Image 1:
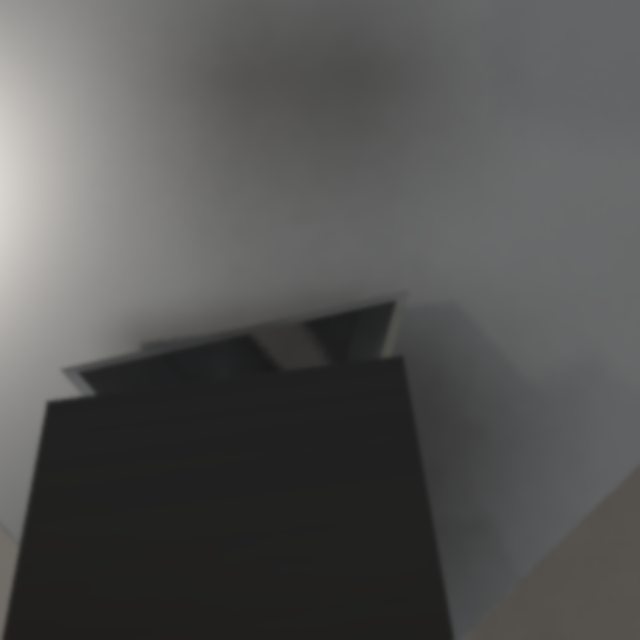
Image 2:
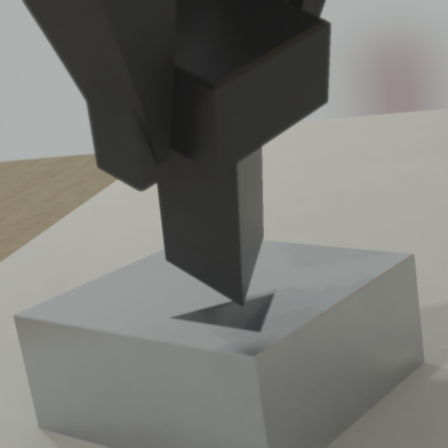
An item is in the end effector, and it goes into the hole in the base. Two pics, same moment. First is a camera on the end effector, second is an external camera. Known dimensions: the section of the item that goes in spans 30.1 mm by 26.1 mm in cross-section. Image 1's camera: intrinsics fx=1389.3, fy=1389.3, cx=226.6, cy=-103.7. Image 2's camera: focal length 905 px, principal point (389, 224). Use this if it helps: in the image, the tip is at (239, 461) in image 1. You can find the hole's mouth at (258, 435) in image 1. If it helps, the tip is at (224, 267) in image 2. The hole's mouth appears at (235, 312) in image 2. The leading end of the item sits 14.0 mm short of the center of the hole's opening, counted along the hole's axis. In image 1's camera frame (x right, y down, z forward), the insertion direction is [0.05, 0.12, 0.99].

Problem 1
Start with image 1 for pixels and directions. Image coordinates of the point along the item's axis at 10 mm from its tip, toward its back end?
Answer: (240, 552)

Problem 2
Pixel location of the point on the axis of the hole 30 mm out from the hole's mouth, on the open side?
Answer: (247, 540)

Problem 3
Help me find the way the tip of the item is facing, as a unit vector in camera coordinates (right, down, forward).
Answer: [0.00, -0.33, 0.95]

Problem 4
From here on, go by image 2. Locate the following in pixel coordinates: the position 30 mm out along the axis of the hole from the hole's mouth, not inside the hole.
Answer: (220, 215)

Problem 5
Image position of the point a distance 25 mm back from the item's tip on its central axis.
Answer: (220, 201)

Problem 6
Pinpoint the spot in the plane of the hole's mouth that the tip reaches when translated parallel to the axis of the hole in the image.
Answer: (231, 311)

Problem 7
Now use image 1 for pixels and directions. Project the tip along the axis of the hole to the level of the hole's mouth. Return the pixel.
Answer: (245, 421)

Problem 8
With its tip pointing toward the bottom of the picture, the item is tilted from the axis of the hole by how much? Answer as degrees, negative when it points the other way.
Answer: -26

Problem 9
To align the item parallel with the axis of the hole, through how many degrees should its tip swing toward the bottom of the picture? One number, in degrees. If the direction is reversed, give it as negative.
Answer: 26

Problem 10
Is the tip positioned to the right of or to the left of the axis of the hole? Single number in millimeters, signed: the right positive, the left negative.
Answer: -1.2

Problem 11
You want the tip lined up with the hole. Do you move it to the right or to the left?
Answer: Right

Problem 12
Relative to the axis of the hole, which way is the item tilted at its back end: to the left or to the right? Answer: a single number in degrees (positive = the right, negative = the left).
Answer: 2

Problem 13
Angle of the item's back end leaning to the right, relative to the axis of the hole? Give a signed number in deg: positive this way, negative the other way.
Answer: 2

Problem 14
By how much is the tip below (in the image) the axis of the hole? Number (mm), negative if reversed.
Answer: -1.3

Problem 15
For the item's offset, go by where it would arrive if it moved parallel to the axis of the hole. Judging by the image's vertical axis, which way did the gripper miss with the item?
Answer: Up

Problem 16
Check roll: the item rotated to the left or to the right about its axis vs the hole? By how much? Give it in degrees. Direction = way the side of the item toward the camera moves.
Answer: 5° right
